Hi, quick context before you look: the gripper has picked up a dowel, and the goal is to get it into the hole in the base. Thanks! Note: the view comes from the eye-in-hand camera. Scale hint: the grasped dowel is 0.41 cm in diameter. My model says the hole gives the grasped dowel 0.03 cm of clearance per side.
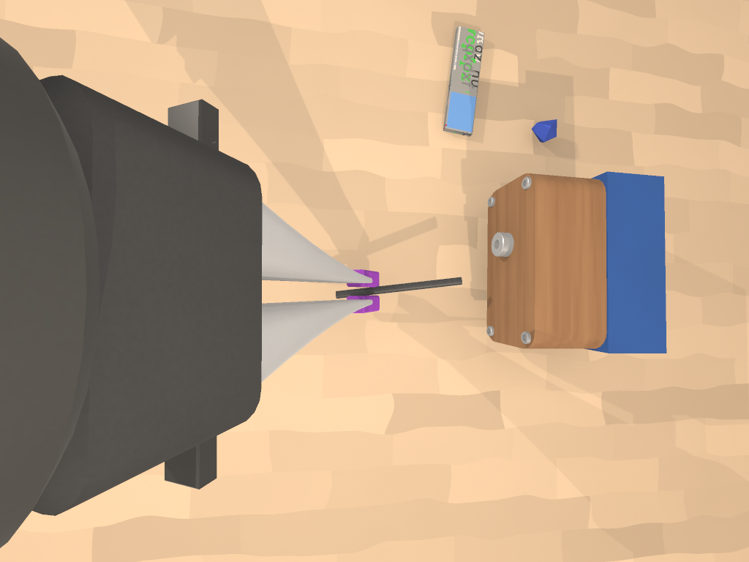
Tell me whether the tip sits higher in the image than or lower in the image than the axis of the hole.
lower
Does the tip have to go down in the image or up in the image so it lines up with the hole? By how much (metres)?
up, 0.0197 m
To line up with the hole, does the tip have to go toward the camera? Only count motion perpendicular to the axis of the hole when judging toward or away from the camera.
yes
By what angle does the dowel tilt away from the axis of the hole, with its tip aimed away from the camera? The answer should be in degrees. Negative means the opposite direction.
-11
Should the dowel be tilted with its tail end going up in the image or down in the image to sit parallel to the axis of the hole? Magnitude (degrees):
up, 9 degrees
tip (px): [461, 280]
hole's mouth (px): [496, 244]
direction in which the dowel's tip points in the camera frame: [0.99, -0.11, -0.05]
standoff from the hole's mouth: 0.0162 m
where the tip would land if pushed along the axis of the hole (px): [490, 281]
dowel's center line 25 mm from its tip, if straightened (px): [415, 279]
